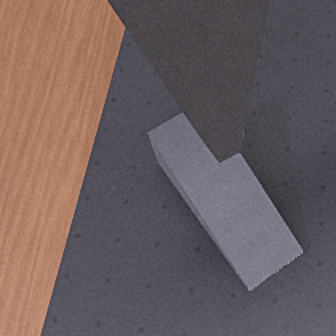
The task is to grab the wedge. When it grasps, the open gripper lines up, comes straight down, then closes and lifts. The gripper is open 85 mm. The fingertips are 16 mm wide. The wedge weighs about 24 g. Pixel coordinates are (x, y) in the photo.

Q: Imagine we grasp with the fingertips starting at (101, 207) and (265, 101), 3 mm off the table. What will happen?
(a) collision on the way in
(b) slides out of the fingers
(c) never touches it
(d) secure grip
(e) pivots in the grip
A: d
